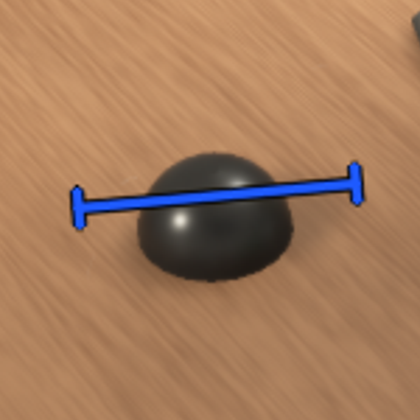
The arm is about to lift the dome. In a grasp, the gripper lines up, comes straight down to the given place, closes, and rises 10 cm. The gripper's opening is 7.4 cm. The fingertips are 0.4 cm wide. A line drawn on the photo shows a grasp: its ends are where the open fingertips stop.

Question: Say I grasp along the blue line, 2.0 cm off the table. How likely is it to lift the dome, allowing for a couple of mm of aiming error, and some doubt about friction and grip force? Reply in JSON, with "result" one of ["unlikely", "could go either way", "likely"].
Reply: {"result": "unlikely"}
